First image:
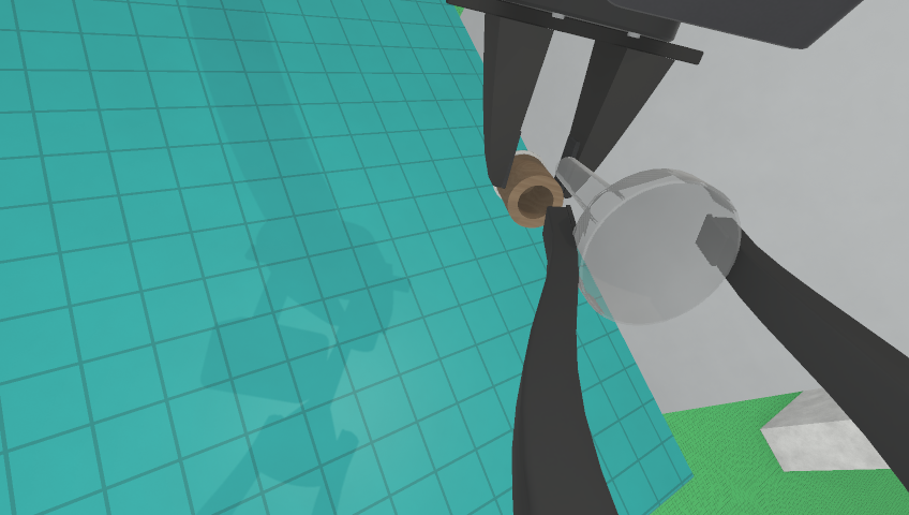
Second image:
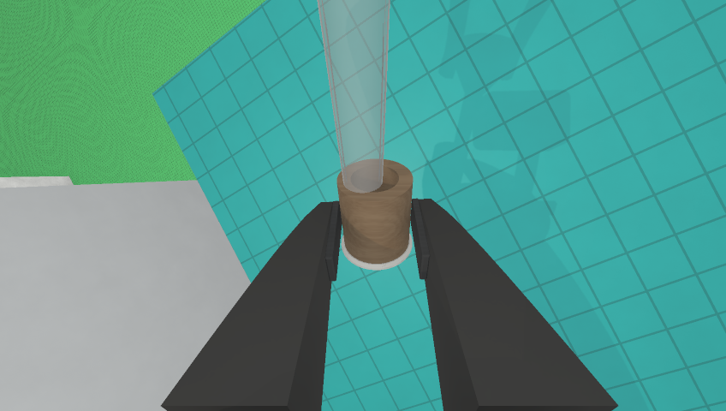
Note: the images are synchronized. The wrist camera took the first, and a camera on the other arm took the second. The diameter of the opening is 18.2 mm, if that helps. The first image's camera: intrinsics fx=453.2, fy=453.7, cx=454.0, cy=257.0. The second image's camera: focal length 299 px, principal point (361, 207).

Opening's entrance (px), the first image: (535, 202)
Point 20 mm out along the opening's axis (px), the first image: (546, 220)
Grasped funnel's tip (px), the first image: (567, 169)
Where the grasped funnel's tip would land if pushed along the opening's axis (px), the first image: (557, 158)
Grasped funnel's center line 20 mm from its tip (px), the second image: (359, 112)
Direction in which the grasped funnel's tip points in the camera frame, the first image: [-0.11, -0.48, 0.87]

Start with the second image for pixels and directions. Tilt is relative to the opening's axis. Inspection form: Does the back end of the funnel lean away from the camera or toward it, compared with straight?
The back end leans 2.0° toward the camera.
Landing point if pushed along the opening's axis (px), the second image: (365, 220)

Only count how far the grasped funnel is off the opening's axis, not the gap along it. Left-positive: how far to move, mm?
-4 mm

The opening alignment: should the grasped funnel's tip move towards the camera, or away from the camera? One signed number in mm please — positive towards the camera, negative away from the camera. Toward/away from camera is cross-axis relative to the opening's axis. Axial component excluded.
-24
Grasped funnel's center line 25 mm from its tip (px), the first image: (587, 188)
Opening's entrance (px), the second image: (374, 177)
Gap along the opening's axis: 15 mm
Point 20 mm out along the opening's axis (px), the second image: (373, 127)
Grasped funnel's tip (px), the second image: (362, 180)
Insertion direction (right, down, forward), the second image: [0.05, 0.77, 0.63]
